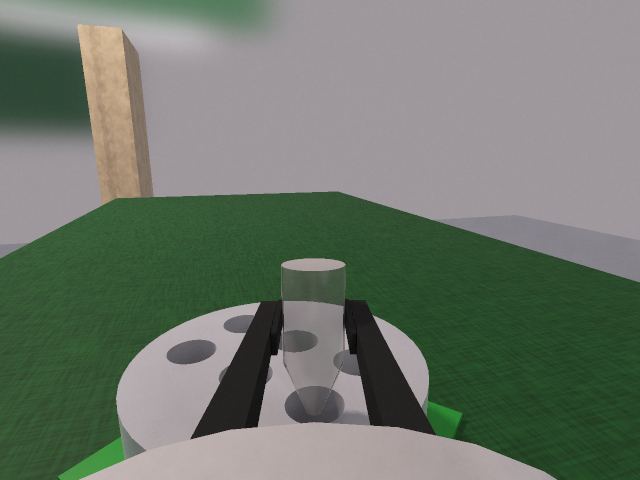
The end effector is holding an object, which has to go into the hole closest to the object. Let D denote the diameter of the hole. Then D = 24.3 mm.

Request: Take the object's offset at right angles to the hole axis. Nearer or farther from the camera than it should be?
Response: nearer
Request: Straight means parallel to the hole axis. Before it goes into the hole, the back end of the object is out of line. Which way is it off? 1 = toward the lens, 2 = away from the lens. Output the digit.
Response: 2
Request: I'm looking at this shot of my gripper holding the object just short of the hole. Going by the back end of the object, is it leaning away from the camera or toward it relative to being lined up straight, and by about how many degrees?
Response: Away from the camera, 6°
